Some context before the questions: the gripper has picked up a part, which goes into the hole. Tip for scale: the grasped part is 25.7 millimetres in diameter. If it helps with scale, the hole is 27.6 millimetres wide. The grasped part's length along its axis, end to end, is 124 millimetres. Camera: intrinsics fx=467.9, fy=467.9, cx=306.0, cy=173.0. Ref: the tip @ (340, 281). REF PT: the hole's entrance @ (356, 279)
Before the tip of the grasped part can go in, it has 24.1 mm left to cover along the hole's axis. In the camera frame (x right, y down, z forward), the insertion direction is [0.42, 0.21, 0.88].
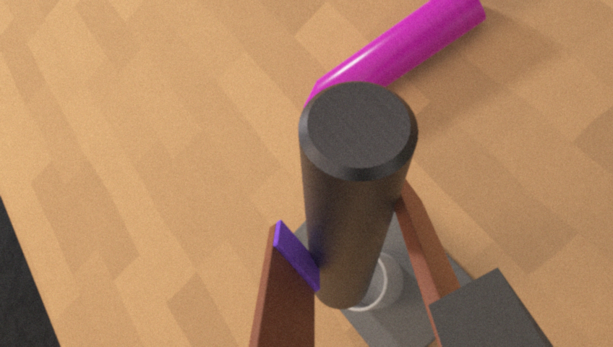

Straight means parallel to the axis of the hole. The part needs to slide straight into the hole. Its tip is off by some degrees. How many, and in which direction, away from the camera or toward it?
22.9 degrees, away from the camera.
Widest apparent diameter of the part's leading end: 49 px
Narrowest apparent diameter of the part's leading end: 48 px
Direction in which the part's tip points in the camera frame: [0.03, 0.47, 0.88]
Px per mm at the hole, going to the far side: 1.9
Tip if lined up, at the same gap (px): (338, 278)
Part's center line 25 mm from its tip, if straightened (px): (317, 280)
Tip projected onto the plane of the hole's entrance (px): (357, 281)
